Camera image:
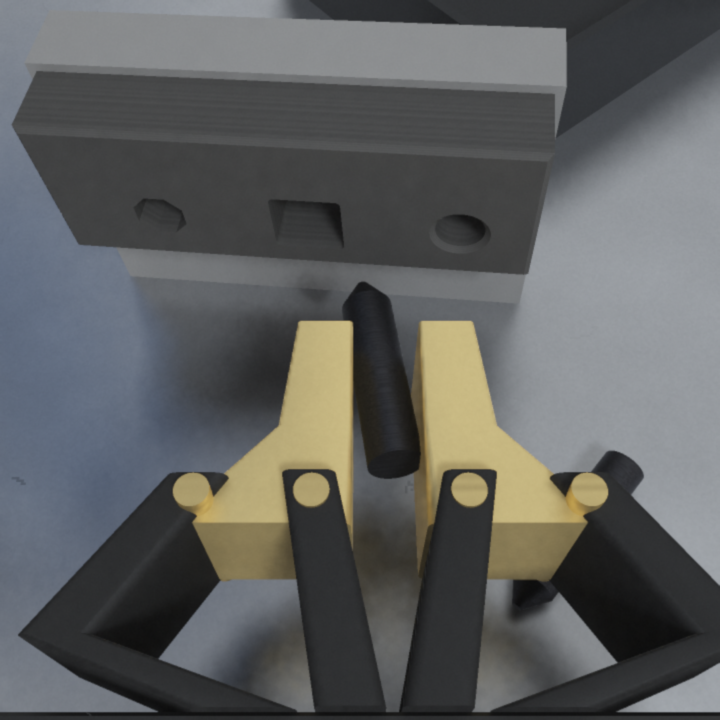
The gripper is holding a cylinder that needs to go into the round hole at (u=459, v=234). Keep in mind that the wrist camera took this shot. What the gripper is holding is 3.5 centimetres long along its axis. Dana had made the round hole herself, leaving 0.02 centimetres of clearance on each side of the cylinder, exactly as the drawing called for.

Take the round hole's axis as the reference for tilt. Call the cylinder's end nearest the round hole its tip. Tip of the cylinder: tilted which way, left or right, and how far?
14.6° to the left

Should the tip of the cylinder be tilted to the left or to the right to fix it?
The tip should be tilted to the right.

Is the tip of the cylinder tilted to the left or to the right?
The tip is tilted to the left.

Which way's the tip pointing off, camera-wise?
Away from the camera.

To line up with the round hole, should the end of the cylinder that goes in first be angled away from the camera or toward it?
toward

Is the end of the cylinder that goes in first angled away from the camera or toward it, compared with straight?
away

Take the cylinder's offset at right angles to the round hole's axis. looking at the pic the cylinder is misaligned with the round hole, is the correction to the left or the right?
to the right

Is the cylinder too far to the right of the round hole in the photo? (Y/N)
N

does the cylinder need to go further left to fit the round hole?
no

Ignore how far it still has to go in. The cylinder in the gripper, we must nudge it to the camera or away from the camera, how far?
To the camera, 2.2 mm.

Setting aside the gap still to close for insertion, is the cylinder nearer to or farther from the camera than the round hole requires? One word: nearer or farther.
farther

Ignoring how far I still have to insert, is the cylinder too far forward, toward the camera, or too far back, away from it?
It's too far back.
